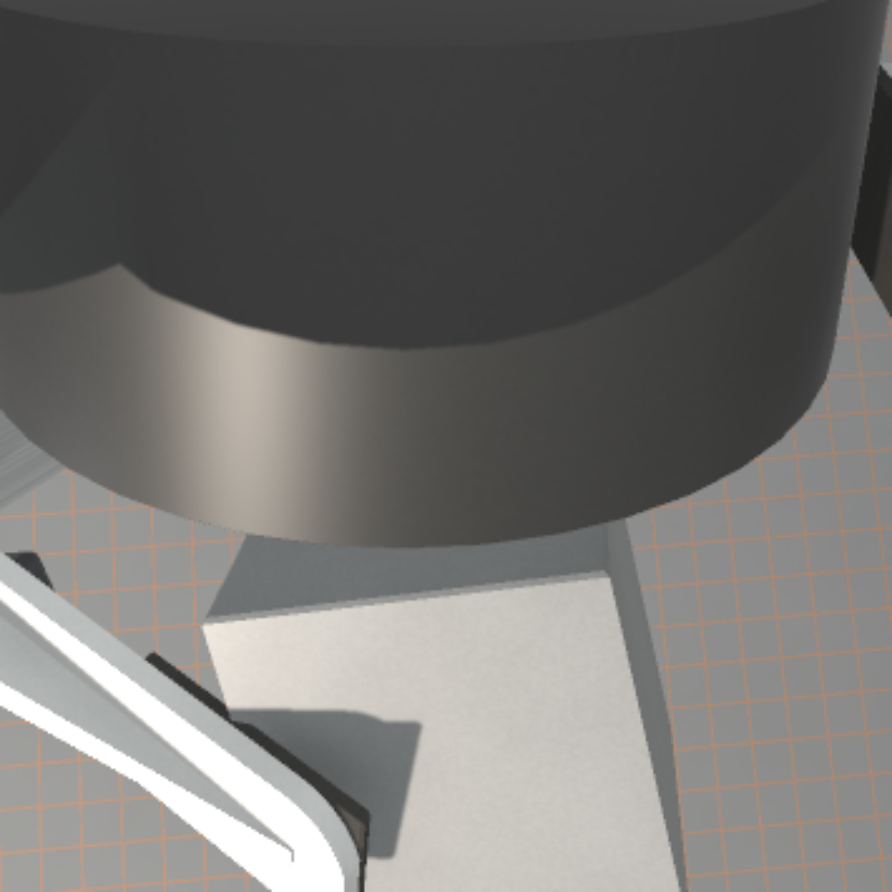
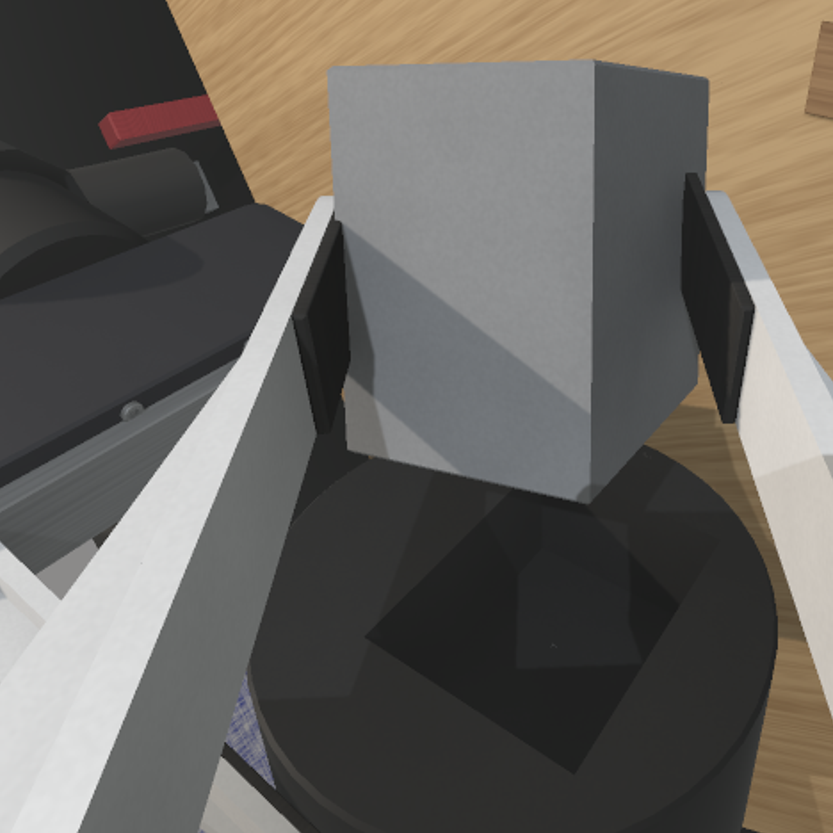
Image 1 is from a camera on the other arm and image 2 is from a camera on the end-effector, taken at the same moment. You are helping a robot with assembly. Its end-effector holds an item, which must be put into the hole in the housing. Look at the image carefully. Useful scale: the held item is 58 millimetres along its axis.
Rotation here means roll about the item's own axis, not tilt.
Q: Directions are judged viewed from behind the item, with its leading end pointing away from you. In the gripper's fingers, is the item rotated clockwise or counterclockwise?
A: Clockwise

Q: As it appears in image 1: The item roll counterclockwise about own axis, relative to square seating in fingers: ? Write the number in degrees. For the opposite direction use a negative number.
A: 28

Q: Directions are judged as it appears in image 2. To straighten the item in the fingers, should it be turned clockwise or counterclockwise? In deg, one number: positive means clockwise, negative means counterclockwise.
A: -28

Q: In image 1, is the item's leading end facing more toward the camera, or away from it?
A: Toward
